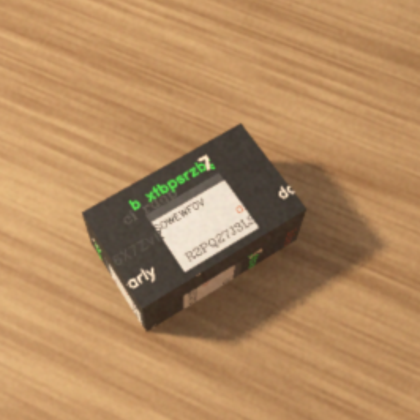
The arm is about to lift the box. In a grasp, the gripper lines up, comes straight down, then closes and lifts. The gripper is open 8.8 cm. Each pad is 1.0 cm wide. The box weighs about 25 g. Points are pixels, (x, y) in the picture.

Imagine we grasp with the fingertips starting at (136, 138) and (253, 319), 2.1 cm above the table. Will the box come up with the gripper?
Yes
